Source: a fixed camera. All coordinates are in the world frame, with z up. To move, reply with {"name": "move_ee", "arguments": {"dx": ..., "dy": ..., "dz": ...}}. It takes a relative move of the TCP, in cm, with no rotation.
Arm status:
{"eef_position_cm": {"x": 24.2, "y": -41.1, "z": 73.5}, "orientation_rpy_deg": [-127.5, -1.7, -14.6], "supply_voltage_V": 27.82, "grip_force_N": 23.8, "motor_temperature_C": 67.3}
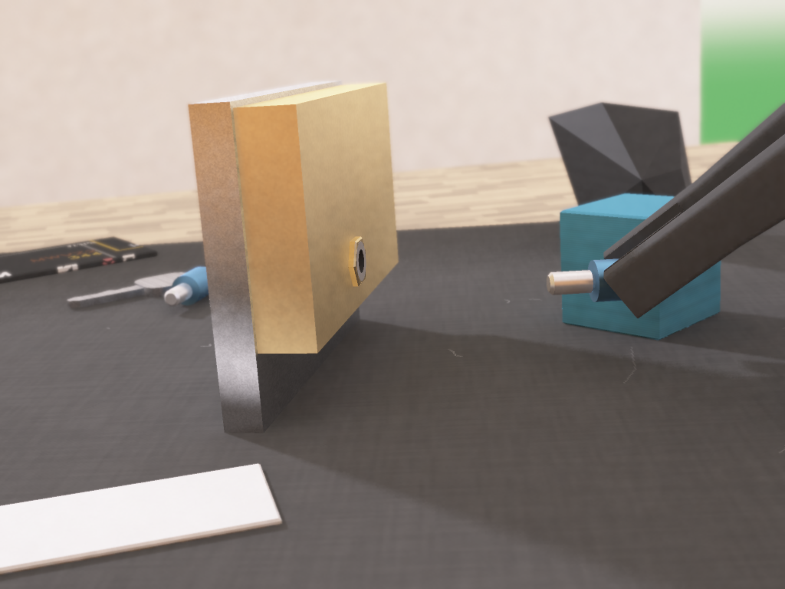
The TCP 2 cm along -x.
{"name": "move_ee", "arguments": {"dx": -2.0, "dy": 0.0, "dz": 0.0}}
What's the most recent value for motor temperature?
67.3 C
